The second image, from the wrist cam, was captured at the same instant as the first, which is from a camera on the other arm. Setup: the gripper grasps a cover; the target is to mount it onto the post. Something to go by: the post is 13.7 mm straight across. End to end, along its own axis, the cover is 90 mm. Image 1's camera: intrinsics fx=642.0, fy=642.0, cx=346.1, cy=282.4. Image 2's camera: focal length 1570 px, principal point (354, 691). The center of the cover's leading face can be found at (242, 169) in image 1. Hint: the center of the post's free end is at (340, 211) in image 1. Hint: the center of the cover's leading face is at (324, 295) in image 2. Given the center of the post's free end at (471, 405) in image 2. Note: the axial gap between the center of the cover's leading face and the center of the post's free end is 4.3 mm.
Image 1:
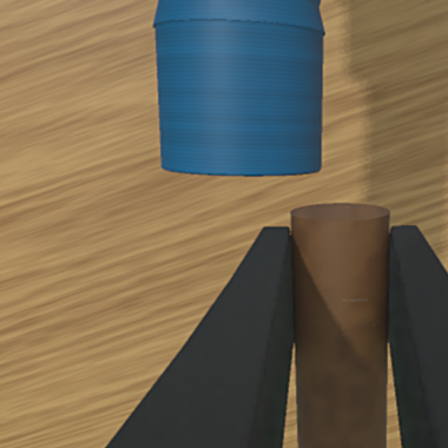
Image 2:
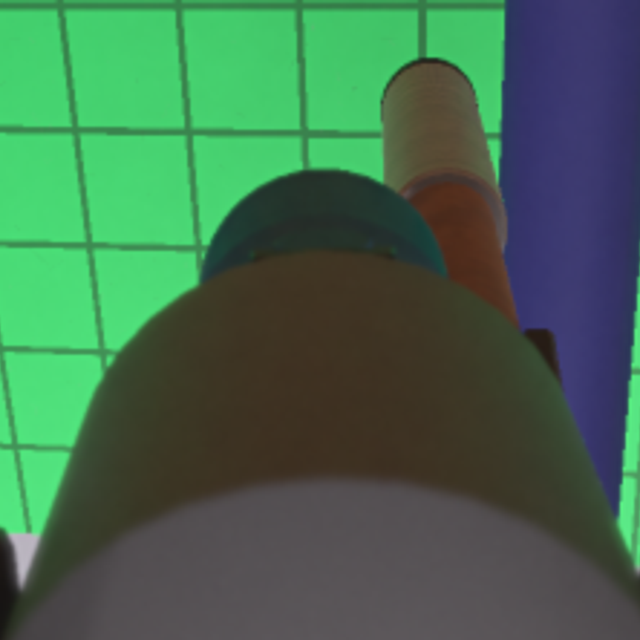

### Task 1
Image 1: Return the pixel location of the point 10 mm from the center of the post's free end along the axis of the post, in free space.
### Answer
(339, 136)
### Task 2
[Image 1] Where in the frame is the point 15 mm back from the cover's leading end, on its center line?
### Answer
(241, 67)
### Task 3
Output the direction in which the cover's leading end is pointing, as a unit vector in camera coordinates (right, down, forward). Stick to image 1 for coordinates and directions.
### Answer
[-0.03, 0.97, 0.25]
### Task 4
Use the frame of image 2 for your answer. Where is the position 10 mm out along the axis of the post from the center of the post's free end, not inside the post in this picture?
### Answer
(476, 443)
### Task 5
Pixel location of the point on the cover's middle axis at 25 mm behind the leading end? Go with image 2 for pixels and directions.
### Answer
(326, 378)
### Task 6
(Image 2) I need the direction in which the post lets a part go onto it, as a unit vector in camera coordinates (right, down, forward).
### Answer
[0.01, -0.53, 0.85]
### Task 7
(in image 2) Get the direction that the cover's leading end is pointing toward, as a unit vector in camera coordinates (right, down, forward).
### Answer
[-0.02, -0.50, 0.87]
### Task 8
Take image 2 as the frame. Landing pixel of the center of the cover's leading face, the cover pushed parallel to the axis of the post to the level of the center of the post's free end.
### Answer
(325, 281)
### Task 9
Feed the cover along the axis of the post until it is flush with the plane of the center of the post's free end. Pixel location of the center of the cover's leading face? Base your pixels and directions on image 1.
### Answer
(244, 196)
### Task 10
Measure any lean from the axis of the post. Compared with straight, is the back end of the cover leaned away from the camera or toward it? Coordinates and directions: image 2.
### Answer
Toward the camera
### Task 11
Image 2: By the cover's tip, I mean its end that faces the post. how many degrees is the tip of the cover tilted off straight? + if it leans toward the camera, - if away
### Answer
-2°
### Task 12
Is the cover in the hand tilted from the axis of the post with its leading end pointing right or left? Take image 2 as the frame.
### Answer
Left
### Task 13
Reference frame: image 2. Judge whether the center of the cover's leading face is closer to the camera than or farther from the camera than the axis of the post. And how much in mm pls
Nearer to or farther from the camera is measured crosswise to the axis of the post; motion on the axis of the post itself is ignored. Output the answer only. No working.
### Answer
14.0 mm closer
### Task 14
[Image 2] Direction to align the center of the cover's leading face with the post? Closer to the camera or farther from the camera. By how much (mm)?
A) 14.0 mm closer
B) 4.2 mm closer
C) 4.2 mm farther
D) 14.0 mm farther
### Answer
D
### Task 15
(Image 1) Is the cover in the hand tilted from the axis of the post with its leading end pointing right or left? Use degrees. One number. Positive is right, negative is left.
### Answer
-2
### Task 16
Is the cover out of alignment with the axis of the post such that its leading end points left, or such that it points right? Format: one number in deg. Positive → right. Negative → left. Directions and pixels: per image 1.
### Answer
-2
